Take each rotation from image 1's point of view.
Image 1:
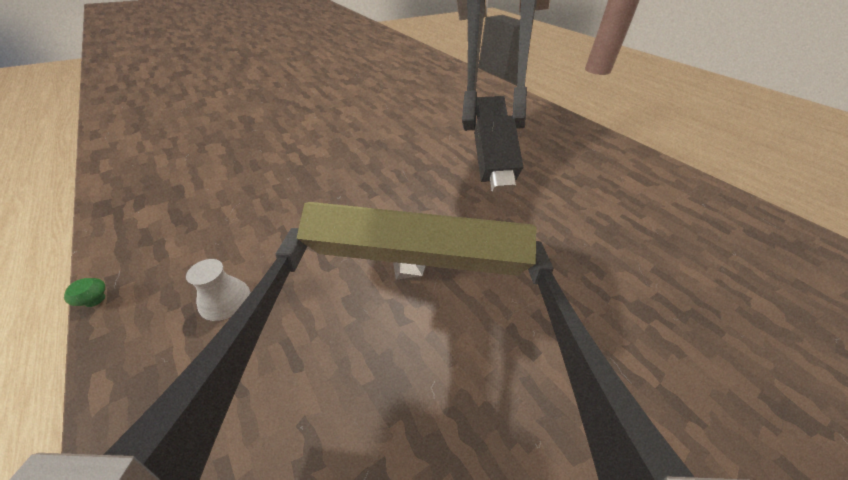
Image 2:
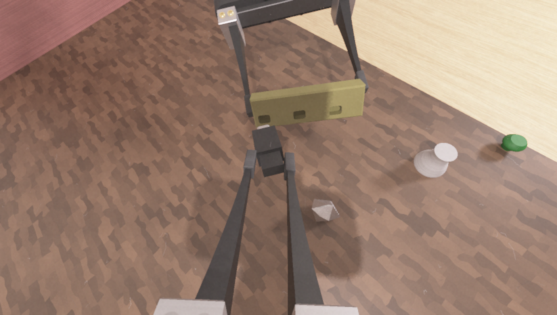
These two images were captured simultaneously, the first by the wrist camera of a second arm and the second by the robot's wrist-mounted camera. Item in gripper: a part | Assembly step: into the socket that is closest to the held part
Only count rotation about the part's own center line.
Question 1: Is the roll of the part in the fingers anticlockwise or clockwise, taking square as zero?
Clockwise
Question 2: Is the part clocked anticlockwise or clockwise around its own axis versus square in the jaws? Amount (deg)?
14° clockwise
